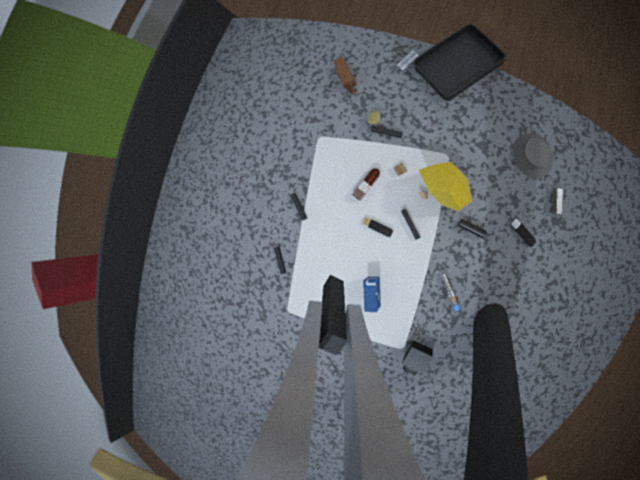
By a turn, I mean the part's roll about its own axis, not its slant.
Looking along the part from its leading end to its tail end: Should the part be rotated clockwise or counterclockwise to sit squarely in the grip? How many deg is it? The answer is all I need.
Clockwise, 22.6°
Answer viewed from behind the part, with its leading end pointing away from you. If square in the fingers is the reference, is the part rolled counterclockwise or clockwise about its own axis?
Clockwise
